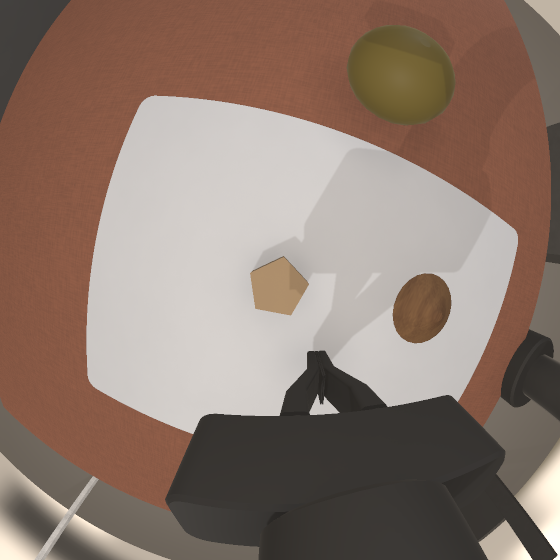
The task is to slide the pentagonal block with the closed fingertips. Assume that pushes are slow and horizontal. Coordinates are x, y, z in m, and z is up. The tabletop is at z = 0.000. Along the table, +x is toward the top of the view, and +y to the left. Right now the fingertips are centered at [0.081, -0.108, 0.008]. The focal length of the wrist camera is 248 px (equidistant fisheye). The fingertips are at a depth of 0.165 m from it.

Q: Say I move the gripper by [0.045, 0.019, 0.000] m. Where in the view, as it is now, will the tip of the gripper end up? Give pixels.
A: [289, 303]

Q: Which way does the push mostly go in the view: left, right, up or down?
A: up

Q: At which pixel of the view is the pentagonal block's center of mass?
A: [278, 286]

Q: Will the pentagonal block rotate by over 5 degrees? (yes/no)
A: no

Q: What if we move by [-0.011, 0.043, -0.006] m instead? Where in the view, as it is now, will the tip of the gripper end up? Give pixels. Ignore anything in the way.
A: [255, 373]
